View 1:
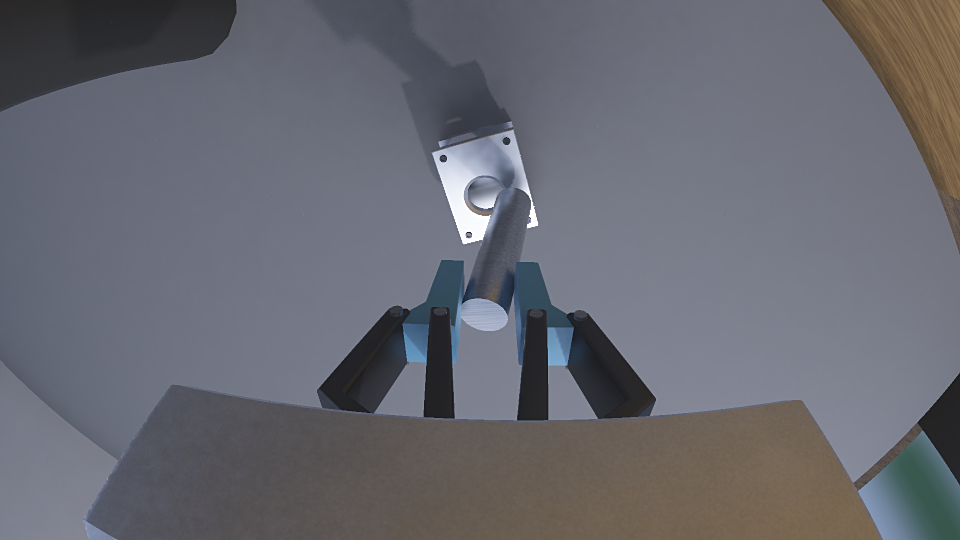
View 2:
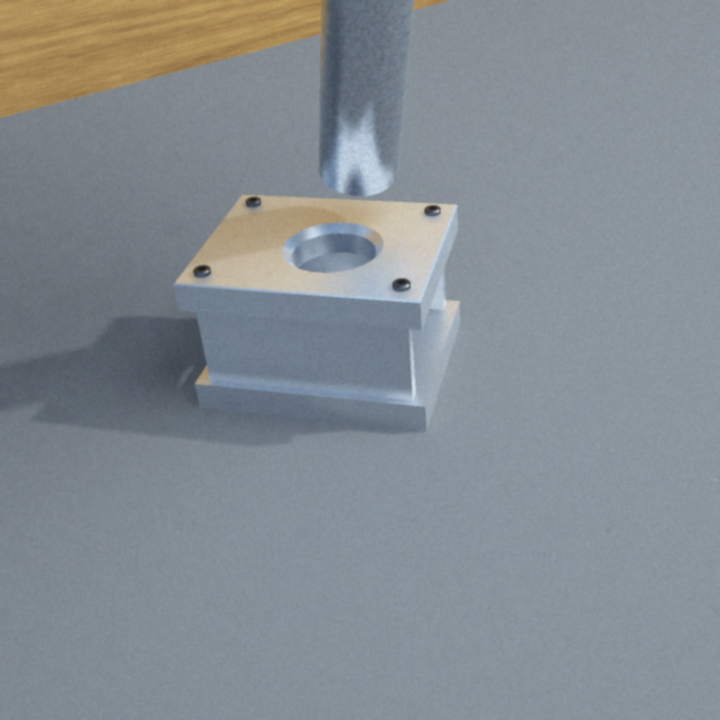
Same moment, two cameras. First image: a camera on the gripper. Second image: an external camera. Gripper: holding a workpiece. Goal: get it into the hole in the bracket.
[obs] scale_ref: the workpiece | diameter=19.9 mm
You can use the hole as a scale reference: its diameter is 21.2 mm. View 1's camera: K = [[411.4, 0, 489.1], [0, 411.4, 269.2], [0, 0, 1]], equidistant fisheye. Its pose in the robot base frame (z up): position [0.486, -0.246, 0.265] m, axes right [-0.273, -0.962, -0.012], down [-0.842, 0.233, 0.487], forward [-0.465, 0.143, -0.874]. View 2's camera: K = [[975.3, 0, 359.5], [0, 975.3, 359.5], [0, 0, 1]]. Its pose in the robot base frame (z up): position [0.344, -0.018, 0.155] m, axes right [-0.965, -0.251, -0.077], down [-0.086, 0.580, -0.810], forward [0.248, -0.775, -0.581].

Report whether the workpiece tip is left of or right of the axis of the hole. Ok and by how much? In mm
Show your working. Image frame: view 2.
Tip at x=358, y=169, hole at x=332, y=246
Gap along the axis ≈ 13.8 mm
Pushed straight in, it lands at x=362, y=218
Its miss has a component of 32.1 px right
Scale that way ≈ 3.95 px/mm
Offset = 32.1 / 3.95 = 8.1 mm
So: Right, 8.1 mm
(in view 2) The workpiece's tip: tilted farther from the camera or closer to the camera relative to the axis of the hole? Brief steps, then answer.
If it were straight, the workpiece would be seen about 66° from end-on
It's seen about 49° from end-on
Its rear end leans 66 - 49 = 17° closer to the camera, so its tip points farther from the camera
So: Farther
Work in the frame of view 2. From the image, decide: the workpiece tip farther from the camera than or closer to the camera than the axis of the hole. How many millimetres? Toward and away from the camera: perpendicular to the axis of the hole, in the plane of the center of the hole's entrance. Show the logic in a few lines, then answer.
View 2: tip at x=358, y=169, hole at x=332, y=246
View 1: tip at x=513, y=202, hole at x=485, y=196
Let g be the gap along the axis, d the offset away from view 2's camera, and s the offset to the right in view 2
s ≈ 8.1 mm
In view 2 it looks 18.6 mm out along the axis: 0.88 g + 0.48 d - 0.01 s = 18.6
In view 1 it looks 15.8 mm across the axis (right is positive): 0.79 d + 0.61 s = 15.8
Solving: g = 13.7 mm, d = 13.7 mm
So: Farther, 13.7 mm
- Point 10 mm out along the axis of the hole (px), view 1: x=484, y=201
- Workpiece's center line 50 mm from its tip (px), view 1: x=497, y=263
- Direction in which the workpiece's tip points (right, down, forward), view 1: [0.19, -0.67, 0.71]
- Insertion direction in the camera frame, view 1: [0.01, -0.49, 0.87]
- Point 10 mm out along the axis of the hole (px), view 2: x=329, y=210
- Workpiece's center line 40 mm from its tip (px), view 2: x=366, y=28
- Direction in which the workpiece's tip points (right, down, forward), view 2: [-0.04, 0.62, 0.79]
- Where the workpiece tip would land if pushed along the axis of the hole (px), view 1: x=512, y=194
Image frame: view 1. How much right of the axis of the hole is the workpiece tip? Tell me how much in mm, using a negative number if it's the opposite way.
15.9
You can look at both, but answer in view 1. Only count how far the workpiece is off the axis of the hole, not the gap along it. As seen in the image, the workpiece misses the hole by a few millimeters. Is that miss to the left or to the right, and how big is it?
To the right, 15.9 mm
